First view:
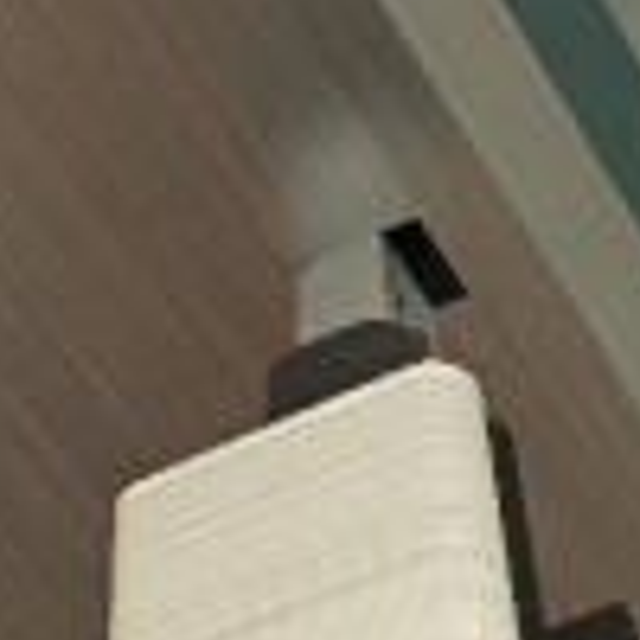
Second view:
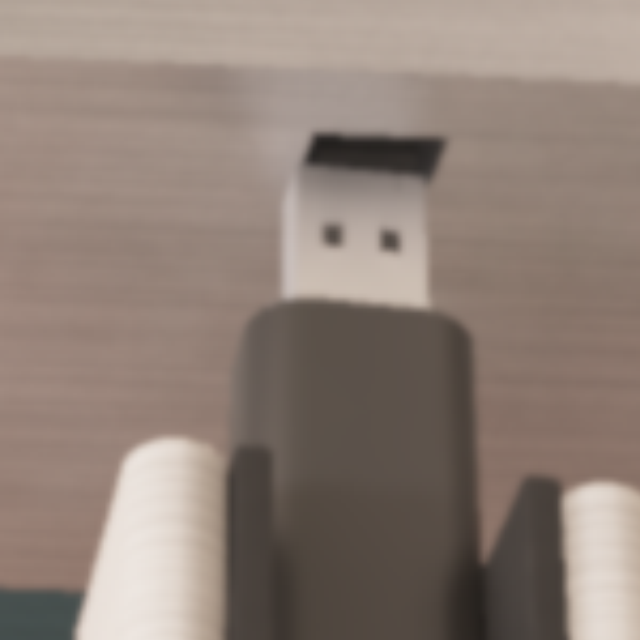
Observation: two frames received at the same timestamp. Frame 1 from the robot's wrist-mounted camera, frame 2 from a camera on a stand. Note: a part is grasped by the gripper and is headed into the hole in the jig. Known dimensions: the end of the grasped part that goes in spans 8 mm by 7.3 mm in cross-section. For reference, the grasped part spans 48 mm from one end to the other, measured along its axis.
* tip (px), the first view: (359, 288)
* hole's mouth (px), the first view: (394, 275)
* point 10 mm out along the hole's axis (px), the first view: (405, 382)
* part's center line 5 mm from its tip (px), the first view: (364, 335)
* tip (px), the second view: (347, 204)
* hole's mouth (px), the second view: (366, 173)
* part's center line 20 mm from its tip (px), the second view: (351, 460)
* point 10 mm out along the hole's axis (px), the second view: (382, 303)
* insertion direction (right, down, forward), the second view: [0.02, -0.86, 0.51]
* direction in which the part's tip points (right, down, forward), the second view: [0.11, -0.83, 0.54]
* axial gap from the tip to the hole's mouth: 0.7 mm
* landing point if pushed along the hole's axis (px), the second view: (346, 196)
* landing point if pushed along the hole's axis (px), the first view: (359, 281)
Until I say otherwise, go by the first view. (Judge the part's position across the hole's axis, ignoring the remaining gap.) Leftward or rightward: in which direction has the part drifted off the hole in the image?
Leftward
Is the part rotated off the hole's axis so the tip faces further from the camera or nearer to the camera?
further
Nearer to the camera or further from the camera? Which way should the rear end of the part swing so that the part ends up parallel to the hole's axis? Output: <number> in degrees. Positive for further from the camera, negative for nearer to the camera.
6.0
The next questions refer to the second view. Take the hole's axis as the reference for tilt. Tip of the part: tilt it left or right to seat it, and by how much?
Left by 4.4°
